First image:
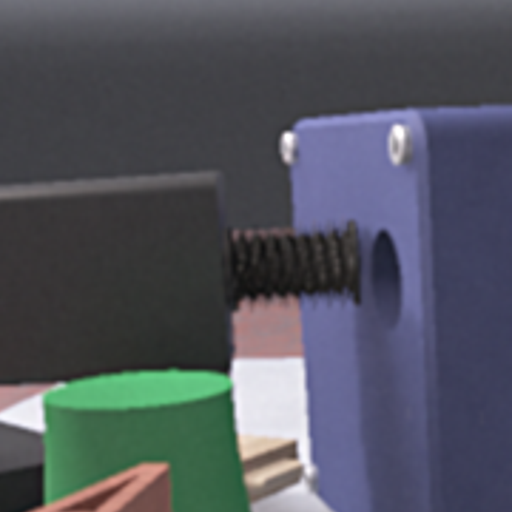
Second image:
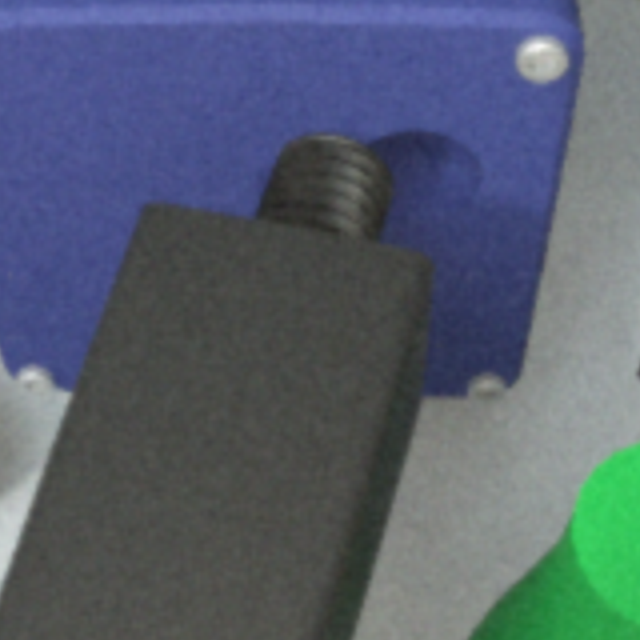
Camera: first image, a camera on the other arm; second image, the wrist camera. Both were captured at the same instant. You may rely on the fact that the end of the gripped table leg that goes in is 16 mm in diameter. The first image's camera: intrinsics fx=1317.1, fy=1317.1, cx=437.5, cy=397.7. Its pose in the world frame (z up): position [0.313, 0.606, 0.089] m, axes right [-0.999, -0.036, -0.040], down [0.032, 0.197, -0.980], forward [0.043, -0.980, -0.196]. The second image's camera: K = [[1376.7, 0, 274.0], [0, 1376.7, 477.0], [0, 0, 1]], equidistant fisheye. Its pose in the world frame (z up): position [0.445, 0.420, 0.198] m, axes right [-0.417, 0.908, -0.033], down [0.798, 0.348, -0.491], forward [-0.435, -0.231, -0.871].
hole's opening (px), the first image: (386, 279)
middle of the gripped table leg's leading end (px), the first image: (358, 262)
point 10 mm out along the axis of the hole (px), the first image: (329, 284)
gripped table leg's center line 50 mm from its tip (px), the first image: (67, 278)
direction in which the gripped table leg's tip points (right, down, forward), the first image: [0.99, -0.07, 0.12]
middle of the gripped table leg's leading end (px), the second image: (336, 173)
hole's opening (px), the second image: (415, 176)
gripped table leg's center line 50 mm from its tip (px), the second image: (223, 512)
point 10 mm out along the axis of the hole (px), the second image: (416, 236)
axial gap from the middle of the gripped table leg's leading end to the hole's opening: 2 mm
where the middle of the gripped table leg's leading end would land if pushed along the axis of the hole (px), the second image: (336, 163)
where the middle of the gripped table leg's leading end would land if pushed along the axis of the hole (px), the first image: (367, 261)
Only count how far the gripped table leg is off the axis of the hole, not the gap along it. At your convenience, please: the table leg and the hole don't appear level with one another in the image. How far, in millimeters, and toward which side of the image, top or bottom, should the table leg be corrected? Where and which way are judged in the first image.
Toward the bottom, 3 mm
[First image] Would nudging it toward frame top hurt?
Yes
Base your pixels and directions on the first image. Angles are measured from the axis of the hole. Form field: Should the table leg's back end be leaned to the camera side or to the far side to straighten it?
The back end should be leaned 12.8° to the camera side.
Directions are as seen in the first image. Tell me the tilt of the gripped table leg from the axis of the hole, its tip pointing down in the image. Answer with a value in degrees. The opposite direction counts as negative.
+1.1
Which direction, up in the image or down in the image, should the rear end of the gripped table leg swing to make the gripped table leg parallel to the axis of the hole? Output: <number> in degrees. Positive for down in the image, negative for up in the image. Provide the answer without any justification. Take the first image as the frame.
+1.1
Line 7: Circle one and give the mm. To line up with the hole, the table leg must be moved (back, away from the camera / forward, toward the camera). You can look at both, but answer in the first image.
Forward, toward the camera, 10 mm
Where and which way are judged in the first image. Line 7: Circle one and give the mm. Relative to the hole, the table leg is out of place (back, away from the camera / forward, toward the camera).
Back, away from the camera, 10 mm
